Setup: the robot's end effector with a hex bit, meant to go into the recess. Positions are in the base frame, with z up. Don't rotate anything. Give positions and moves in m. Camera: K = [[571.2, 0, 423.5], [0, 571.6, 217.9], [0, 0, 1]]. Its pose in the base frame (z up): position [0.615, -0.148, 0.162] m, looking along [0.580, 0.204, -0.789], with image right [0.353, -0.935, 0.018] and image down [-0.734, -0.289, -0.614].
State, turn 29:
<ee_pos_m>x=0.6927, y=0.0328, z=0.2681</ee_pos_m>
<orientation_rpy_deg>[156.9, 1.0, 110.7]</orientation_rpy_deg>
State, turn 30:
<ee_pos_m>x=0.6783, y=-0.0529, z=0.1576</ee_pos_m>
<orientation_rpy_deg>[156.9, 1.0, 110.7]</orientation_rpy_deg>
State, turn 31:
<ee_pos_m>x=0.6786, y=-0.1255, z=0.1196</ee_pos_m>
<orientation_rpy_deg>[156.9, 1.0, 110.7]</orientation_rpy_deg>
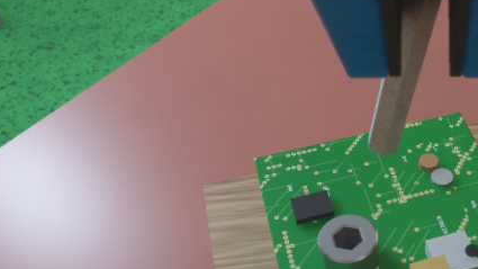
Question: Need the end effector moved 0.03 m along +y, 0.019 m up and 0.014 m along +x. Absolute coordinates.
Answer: x=0.6926, y=-0.0955, z=0.1386
